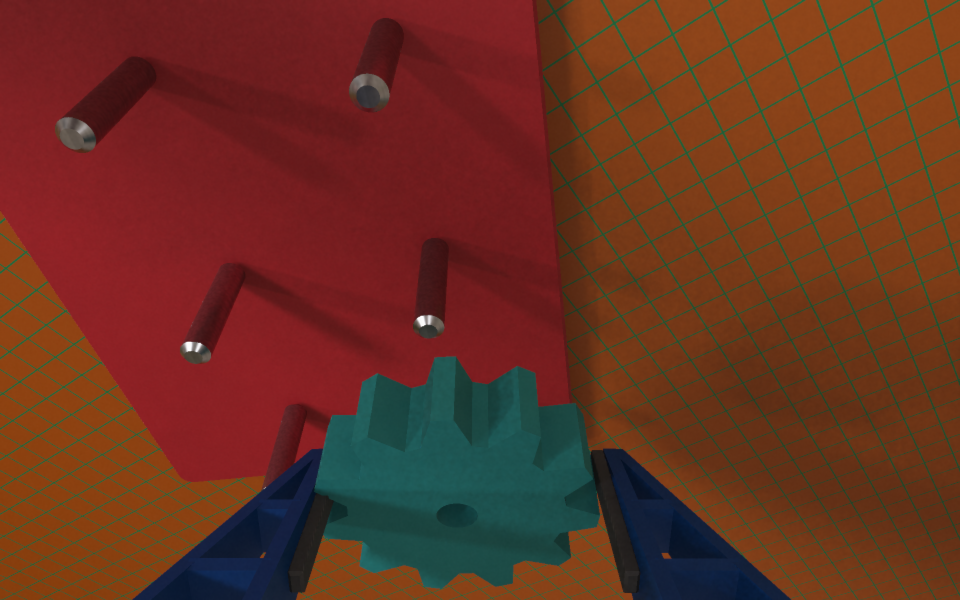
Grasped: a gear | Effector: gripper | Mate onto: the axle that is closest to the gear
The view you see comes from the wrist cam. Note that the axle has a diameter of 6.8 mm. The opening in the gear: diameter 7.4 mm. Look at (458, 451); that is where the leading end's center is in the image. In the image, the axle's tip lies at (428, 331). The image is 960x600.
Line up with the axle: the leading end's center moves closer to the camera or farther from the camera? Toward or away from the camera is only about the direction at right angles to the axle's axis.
closer

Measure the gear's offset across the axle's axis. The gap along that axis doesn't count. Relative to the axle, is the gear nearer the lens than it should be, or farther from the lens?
Farther

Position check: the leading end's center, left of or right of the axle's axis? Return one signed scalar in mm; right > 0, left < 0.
8

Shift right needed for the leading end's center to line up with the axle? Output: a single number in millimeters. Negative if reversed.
-8

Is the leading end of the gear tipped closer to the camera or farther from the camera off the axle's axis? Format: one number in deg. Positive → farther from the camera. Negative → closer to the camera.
0

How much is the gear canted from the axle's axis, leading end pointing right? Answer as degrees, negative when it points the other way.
0

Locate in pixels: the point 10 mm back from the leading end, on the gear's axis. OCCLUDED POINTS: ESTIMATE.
(457, 495)

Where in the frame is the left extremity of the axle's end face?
(419, 331)

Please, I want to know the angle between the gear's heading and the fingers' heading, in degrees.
19

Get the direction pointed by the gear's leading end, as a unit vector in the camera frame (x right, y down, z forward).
[0.00, -0.63, 0.78]

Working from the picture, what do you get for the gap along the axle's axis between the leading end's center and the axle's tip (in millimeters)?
26

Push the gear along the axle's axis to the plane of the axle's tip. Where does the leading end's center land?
(461, 358)
